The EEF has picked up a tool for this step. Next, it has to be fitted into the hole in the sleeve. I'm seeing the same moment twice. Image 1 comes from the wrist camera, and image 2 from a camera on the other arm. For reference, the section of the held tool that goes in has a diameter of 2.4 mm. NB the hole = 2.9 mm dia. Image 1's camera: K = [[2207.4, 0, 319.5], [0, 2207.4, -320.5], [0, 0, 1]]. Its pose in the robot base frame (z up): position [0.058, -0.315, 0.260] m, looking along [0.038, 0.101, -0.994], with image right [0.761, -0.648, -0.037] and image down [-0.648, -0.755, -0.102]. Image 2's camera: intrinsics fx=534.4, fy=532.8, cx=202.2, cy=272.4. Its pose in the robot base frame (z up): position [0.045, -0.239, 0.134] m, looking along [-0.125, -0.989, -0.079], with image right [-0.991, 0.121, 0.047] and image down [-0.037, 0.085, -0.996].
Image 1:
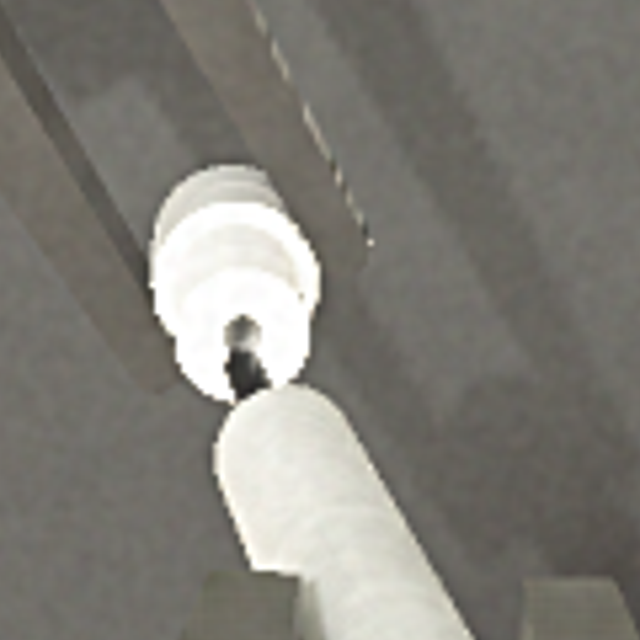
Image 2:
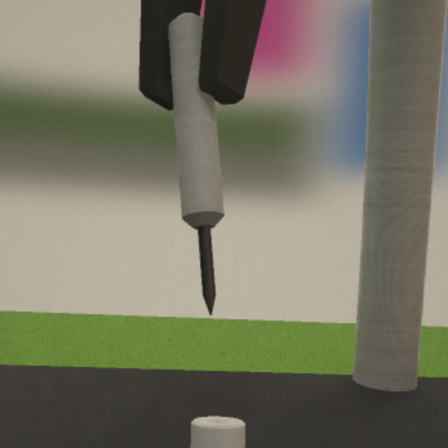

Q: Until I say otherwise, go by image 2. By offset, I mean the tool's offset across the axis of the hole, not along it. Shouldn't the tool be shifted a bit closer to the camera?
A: No
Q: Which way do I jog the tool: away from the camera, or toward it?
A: away
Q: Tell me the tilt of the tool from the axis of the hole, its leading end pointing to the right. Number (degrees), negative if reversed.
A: 5.9
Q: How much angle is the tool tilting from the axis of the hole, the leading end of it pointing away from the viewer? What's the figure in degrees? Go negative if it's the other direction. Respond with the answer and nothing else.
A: -3.6
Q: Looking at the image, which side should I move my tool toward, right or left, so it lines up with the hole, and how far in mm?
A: Right, 1.7 mm
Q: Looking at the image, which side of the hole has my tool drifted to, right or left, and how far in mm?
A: Left, 1.7 mm
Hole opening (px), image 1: (242, 337)
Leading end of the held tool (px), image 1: (233, 348)
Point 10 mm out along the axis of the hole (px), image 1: (249, 386)
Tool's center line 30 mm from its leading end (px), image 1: (330, 549)
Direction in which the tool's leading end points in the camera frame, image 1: [-0.20, -0.03, 0.98]
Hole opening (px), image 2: (218, 420)
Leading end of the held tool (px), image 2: (210, 315)
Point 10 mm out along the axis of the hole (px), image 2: (219, 364)
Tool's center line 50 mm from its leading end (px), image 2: (189, 48)
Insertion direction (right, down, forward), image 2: [-0.03, 1.00, -0.09]
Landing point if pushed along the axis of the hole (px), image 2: (208, 426)
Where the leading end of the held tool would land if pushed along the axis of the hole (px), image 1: (223, 260)
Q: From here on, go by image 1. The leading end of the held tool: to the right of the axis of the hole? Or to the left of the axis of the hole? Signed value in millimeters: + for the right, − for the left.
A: -0.7
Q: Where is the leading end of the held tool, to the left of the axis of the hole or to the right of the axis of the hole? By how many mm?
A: Left, 0.7 mm
